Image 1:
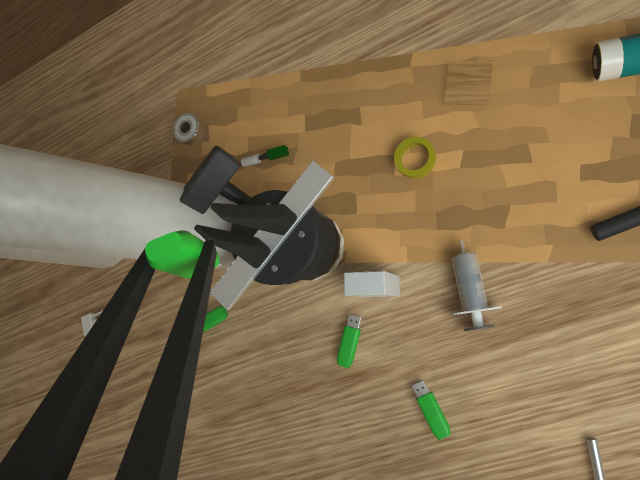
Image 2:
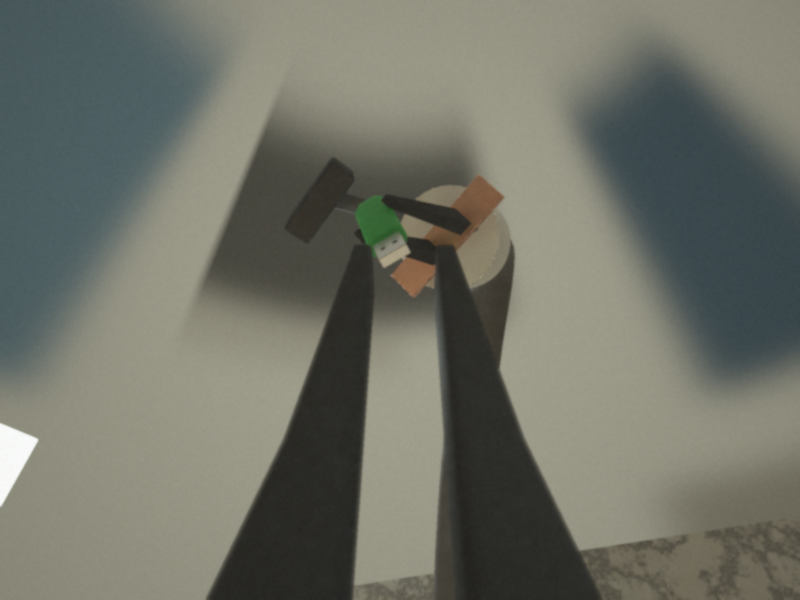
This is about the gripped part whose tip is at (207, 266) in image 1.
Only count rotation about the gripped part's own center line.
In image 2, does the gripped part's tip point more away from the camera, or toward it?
toward

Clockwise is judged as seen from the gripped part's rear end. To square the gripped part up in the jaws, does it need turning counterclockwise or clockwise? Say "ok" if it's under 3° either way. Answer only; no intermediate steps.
clockwise
